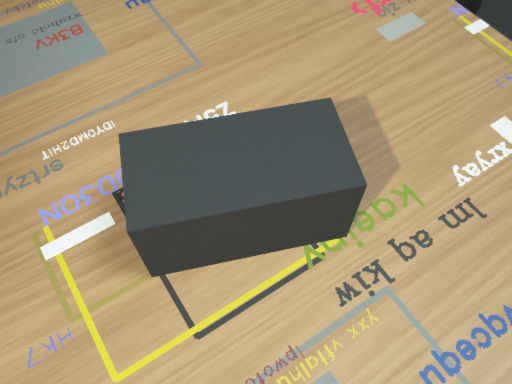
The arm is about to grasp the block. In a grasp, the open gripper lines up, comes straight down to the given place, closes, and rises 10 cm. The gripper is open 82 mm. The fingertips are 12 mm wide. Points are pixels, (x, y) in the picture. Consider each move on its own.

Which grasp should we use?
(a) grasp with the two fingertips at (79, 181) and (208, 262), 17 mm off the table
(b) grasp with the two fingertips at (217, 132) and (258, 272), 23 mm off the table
(b)
